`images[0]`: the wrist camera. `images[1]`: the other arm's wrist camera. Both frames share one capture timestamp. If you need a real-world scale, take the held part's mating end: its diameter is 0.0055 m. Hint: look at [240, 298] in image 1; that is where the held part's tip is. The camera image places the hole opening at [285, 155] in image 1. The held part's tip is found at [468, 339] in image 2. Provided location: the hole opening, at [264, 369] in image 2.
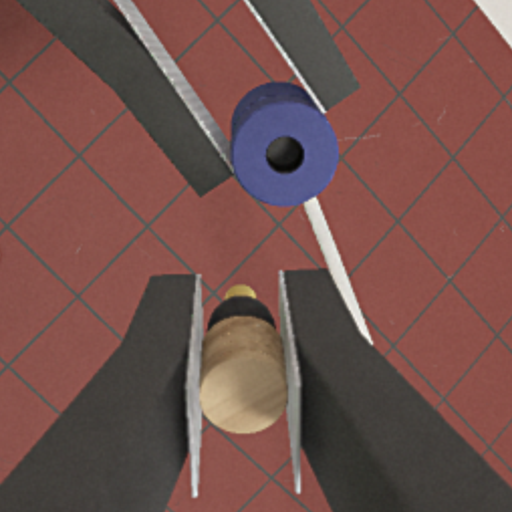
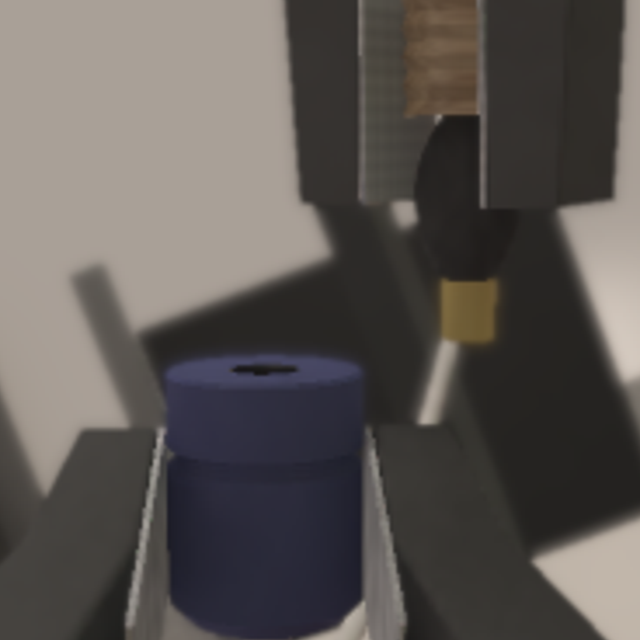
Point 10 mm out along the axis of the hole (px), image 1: [289, 169]
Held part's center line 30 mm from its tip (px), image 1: [242, 375]
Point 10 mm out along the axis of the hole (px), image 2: [263, 262]
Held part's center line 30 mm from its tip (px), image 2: [466, 49]
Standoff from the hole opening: 0.0002 m
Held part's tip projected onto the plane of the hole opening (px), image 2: [468, 340]
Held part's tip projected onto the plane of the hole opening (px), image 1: [240, 298]
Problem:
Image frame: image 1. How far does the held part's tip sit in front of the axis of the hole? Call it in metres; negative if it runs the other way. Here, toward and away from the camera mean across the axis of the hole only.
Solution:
-0.0251
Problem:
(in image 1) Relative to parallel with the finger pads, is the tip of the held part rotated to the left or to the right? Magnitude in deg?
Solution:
0°
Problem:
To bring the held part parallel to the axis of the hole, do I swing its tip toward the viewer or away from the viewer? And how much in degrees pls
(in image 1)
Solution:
0°
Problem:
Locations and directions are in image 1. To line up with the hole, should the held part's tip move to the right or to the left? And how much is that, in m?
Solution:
Right, 0.0107 m
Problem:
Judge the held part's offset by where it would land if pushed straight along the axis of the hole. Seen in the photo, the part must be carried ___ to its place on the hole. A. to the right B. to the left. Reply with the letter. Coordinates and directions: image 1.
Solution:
A
